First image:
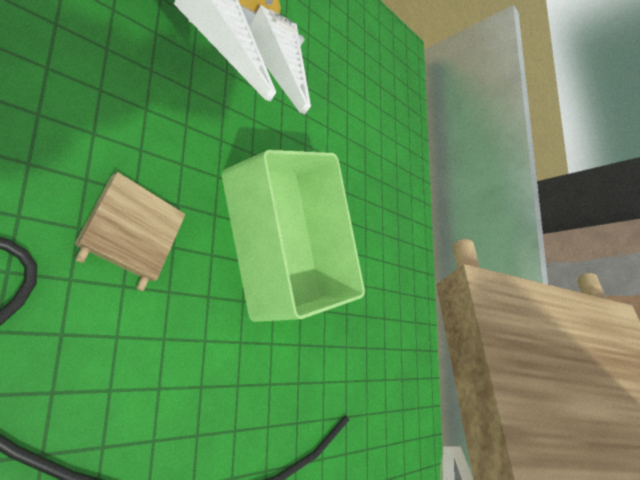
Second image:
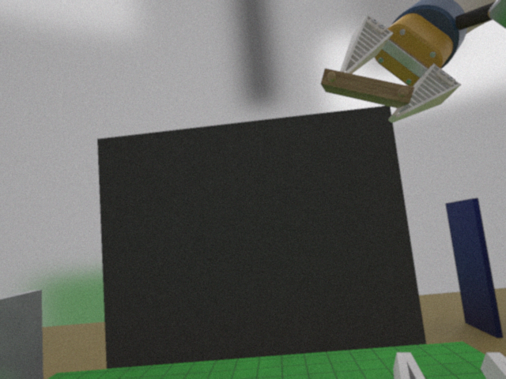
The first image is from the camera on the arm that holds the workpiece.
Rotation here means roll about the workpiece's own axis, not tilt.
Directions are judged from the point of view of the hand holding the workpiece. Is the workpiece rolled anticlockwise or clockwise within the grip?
clockwise

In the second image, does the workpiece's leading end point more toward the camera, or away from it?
toward
